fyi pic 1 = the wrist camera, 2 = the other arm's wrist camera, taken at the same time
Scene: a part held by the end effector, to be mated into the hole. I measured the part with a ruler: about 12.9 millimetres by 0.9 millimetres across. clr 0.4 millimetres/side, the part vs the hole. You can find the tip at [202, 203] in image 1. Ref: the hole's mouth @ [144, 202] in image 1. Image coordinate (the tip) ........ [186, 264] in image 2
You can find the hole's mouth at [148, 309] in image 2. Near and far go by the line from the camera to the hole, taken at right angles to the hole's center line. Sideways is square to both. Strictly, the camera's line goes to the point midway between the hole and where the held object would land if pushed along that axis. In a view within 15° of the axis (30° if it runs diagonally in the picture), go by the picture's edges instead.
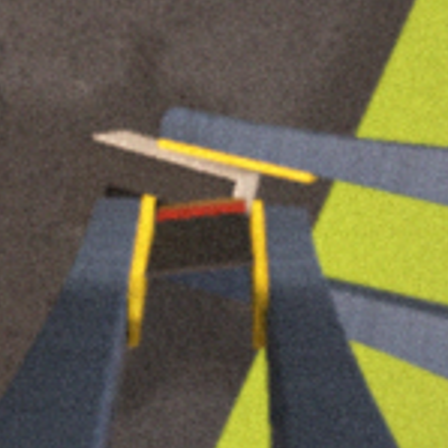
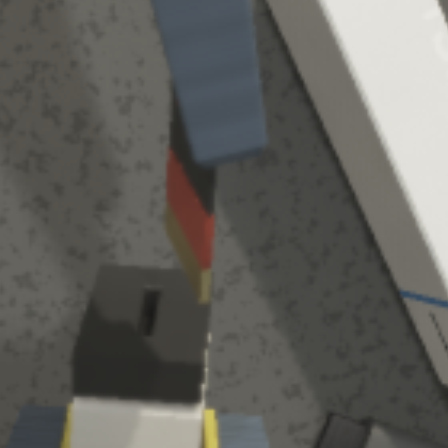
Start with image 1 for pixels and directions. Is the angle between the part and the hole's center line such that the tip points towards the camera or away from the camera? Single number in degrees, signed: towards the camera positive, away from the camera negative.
-12

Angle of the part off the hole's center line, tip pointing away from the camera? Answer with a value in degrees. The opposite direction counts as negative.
12

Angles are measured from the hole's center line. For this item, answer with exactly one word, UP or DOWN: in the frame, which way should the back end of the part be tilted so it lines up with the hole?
UP

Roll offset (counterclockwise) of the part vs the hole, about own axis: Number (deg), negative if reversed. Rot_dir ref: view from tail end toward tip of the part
20

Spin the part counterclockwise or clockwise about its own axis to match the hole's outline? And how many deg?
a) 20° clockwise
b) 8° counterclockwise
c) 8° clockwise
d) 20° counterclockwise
a

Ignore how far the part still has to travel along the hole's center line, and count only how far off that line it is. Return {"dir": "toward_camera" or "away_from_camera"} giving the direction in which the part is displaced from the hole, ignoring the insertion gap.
{"dir": "toward_camera"}

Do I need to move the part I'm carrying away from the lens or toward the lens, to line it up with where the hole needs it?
I need to move it away from the lens.

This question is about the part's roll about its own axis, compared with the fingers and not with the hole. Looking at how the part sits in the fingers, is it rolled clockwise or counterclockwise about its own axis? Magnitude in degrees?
9° counterclockwise

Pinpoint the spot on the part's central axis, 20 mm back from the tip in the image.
[201, 230]

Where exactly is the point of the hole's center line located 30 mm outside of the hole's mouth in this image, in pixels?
[75, 227]

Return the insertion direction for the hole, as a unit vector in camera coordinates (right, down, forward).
[0.16, -0.14, 0.98]

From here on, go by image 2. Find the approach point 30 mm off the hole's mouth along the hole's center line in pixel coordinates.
[159, 40]

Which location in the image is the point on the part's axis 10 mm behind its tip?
[190, 179]

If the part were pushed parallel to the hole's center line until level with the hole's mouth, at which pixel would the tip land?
[181, 356]

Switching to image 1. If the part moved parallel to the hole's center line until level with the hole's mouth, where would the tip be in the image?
[219, 196]

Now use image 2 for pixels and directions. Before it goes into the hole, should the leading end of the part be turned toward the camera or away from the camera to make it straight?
toward

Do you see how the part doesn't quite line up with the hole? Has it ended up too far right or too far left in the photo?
It's ended up too far right.

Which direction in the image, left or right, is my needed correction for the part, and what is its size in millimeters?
Left, 3.8 mm
